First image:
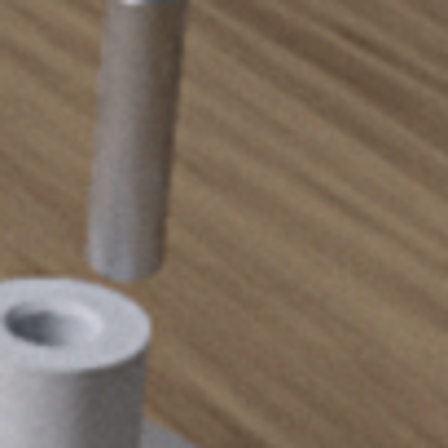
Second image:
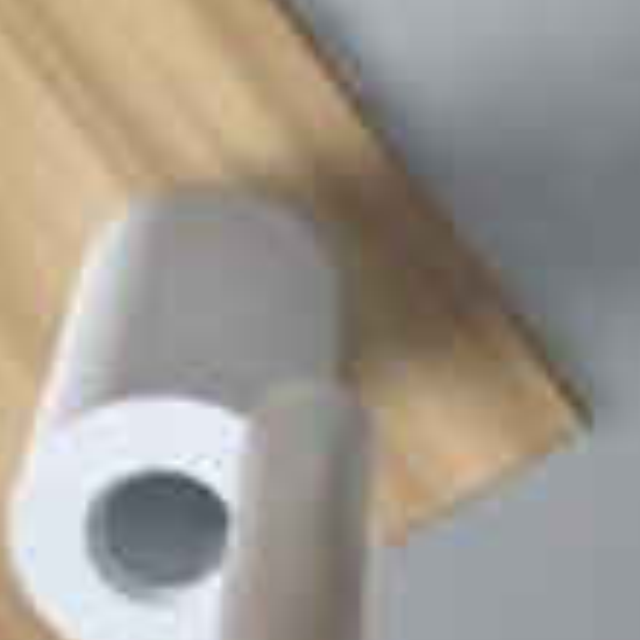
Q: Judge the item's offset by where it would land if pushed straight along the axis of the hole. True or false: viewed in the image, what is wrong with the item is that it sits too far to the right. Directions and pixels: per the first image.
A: True
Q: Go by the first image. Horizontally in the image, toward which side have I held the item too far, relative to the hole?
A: The right.
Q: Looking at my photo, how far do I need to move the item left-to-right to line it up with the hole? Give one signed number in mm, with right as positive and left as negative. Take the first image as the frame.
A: -6.6 mm
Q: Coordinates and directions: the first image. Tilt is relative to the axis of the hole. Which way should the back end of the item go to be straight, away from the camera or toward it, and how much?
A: Away from the camera, 4.1 degrees.
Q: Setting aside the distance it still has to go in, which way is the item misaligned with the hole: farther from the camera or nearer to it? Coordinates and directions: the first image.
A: Farther
